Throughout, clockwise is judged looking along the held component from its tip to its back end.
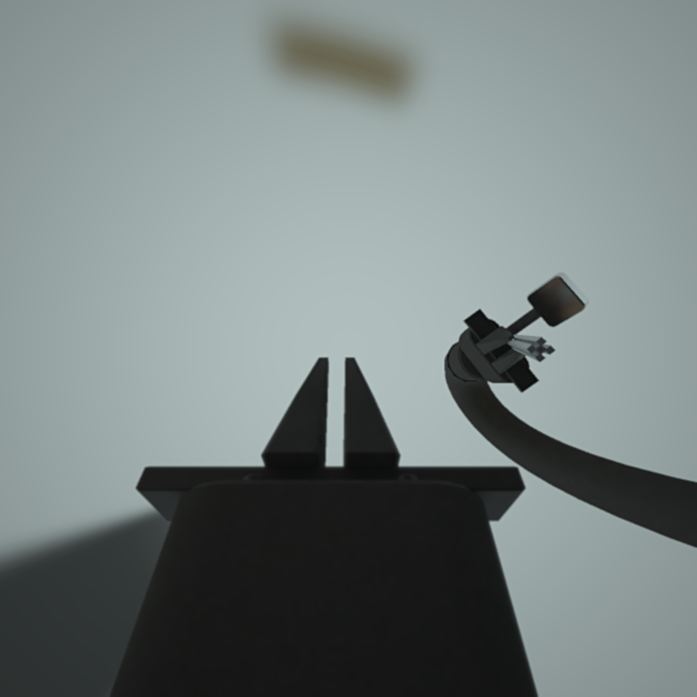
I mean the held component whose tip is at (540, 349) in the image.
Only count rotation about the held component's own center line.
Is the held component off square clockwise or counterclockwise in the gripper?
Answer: Counterclockwise
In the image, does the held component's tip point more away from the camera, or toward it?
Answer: Toward
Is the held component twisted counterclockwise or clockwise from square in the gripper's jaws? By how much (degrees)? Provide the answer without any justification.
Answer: Counterclockwise, 5 deg
